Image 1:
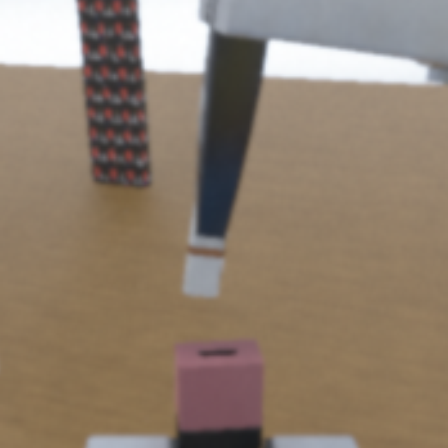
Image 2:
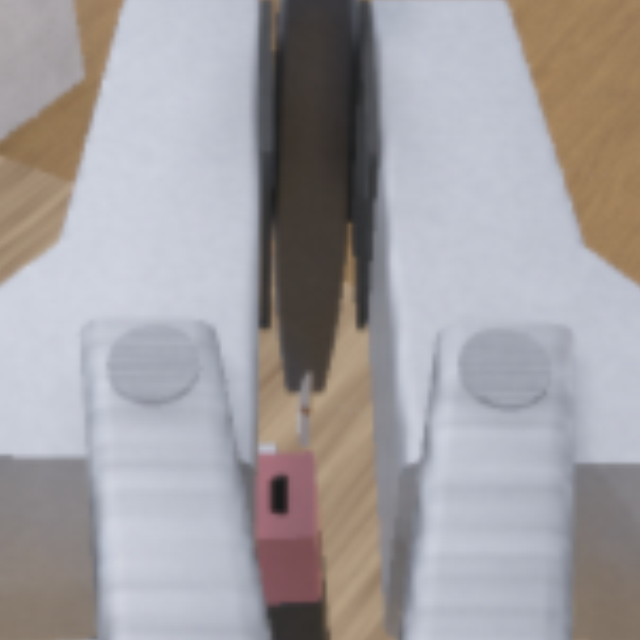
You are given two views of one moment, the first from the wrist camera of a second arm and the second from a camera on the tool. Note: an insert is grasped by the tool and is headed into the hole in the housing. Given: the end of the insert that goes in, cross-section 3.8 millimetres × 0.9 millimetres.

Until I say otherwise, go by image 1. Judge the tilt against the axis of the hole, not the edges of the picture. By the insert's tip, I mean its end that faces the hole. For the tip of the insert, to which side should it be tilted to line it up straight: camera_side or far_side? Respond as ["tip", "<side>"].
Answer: ["tip", "far_side"]
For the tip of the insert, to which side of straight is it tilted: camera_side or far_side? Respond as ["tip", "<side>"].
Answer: ["tip", "camera_side"]
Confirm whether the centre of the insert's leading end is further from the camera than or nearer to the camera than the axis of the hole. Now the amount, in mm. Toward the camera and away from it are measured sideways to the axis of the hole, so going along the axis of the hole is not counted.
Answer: further, 2 mm
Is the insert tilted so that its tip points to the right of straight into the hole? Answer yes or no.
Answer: no
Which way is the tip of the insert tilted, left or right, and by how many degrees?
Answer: Left, 8 degrees
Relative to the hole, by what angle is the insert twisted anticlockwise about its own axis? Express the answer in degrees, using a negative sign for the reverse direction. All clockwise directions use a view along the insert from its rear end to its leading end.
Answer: 0
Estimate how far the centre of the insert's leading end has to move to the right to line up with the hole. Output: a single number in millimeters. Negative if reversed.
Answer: 2
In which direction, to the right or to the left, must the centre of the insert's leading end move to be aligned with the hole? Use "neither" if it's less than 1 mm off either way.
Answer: right
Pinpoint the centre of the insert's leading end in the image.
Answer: x=200, y=294
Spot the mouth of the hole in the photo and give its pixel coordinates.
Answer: x=218, y=352
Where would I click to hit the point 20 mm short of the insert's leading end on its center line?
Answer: x=228, y=98
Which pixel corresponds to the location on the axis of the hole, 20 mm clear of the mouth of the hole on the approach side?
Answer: x=217, y=165
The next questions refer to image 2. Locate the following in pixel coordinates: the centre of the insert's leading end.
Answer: x=303, y=427
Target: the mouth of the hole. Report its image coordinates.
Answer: x=278, y=494
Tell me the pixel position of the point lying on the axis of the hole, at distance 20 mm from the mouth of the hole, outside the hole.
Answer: x=259, y=306
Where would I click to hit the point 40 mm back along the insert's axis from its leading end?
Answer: x=315, y=56
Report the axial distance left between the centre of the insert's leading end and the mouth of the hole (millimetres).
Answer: 6 mm
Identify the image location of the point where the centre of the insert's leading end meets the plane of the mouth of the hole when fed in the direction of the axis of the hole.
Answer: x=307, y=478
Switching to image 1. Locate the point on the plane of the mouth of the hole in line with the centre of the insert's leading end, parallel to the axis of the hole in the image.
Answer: x=201, y=343
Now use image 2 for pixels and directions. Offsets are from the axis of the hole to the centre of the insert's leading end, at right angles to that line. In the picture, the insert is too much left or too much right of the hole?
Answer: Too much right
